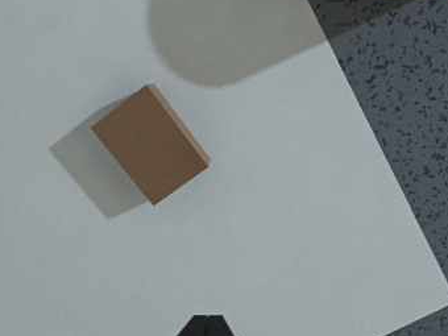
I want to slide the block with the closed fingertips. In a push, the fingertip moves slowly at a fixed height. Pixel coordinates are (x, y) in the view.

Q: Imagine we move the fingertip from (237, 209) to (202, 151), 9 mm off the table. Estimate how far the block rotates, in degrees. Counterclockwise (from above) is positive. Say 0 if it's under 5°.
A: 16
